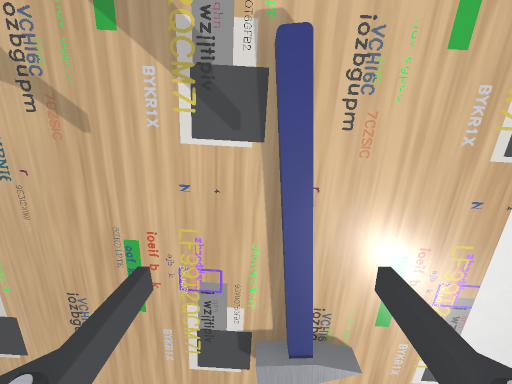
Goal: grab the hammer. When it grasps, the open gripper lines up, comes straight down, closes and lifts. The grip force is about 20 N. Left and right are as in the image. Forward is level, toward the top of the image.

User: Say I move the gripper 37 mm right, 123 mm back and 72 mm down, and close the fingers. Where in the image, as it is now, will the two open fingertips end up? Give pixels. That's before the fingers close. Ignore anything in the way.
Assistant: [251, 344] and [357, 345]

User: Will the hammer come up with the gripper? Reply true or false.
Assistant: true

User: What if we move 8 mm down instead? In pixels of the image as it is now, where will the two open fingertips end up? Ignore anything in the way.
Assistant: [160, 267] and [366, 267]

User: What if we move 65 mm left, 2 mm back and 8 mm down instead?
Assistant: [20, 268] and [220, 268]
